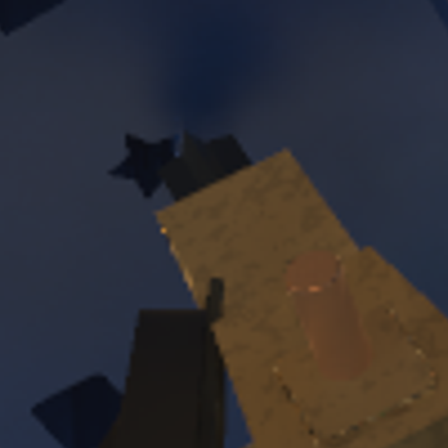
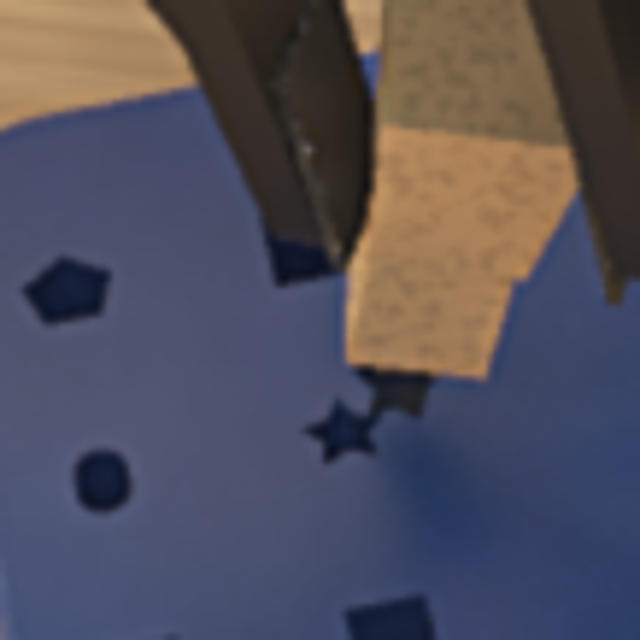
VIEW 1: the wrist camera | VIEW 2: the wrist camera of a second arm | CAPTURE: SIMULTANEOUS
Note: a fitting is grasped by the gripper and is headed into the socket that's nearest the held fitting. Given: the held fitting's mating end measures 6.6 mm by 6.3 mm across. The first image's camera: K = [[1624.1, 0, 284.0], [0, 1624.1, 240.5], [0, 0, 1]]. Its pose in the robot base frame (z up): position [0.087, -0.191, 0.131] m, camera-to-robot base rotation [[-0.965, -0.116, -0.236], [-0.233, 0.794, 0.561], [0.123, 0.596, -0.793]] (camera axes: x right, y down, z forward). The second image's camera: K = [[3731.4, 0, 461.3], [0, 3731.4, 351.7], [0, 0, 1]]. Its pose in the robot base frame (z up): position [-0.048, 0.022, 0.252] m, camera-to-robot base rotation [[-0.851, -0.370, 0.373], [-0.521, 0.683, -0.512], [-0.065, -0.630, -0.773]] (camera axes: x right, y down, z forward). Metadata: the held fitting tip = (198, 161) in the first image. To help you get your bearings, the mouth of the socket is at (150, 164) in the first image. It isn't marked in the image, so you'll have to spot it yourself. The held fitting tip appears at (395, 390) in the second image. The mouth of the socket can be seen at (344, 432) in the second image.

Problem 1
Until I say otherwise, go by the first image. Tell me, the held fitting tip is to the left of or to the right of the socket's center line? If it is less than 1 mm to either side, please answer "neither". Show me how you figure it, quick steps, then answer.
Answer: Leading end at (198, 161), socket at (150, 164)
Gap along the axis ≈ 3.6 mm
Pushed straight in, it lands at (194, 136)
Its miss has a component of 47.7 px right
Scale that way ≈ 12.38 px/mm
Offset = 47.7 / 12.38 = 3.9 mm
Answer: Right

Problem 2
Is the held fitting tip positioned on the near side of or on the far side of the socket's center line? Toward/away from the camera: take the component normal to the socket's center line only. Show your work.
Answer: The first image: leading end at (198, 161), socket at (150, 164)
The second image: leading end at (395, 390), socket at (344, 432)
Let g be the gap along the axis, d the offset away from the first image's camera, and s the offset to the right in the first image
s ≈ 3.9 mm
In the first image it looks 0.1 mm out along the axis: 0.56 g + 0.83 d - 0.02 s = 0.1
In the second image it looks 2.7 mm out along the axis: 0.62 g - 0.73 d - 0.3 s = 2.7
Solving: g = 3.6 mm, d = -2.2 mm
Answer: Near side

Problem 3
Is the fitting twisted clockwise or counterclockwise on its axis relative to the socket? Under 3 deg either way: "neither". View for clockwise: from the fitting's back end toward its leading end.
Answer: Clockwise

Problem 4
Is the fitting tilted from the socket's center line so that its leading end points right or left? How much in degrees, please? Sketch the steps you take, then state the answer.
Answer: Leading end at (198, 161)
30 mm back along its center line: (345, 398)
If it were straight, that would be at (236, 421)
The difference has a component of 112.1 px right
At about 15.47 px/mm, that's 112.1 / 15.47 = 7.2 mm
Its back end leans asin(7.2 / 30) = 14° that way, so its leading end points left
Answer: Left, 14 deg

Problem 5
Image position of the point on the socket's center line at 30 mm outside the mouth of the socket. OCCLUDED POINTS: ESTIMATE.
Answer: (175, 415)

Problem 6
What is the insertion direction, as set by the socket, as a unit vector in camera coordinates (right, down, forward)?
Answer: [-0.12, -0.60, 0.79]

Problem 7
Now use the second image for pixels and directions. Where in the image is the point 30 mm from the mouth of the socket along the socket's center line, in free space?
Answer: (307, 179)

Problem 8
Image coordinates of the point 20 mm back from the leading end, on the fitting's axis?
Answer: (437, 237)

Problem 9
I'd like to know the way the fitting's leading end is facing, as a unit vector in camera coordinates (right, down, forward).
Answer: [-0.17, 0.57, 0.80]

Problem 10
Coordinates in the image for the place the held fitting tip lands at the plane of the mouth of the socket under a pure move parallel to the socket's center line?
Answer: (398, 418)

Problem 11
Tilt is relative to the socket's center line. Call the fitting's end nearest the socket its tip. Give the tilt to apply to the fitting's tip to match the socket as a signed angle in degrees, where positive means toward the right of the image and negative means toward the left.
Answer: +13°

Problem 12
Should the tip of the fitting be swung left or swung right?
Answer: It should be swung right.

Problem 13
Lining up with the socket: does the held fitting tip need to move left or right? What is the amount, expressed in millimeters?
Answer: Left, 4.4 mm
